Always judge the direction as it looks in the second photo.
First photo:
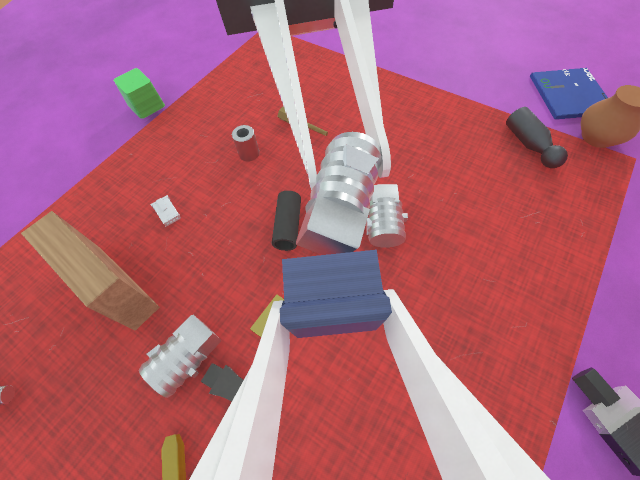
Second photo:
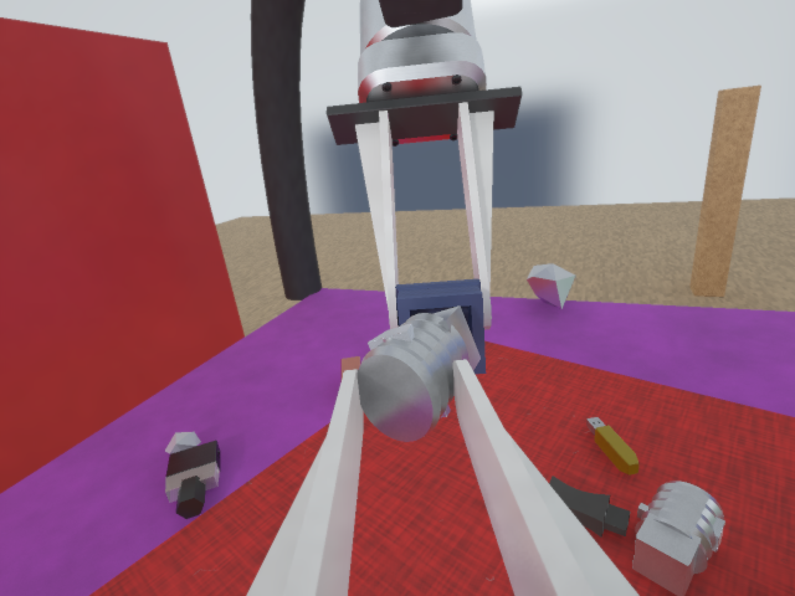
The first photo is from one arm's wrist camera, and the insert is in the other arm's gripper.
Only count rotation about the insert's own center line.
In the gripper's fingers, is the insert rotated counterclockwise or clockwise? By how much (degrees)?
counterclockwise, 19.4°
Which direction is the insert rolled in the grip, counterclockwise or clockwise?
counterclockwise
